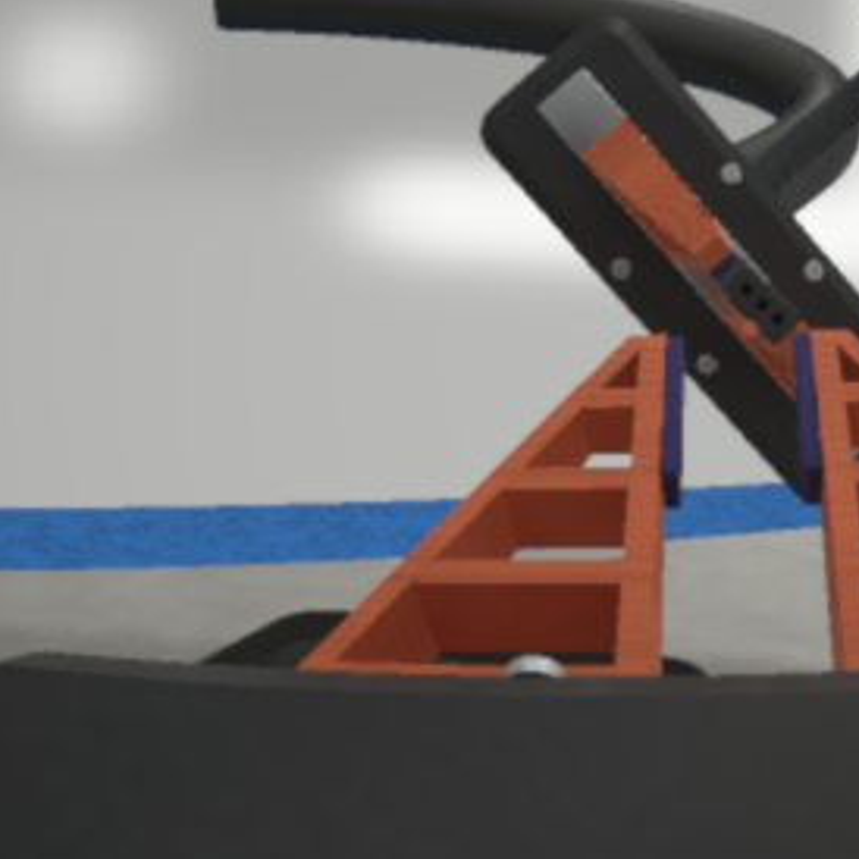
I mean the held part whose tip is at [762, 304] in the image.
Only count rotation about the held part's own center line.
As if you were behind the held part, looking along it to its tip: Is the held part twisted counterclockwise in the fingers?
no

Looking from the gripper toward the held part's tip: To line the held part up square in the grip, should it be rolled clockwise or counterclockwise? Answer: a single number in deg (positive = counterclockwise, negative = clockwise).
5.9
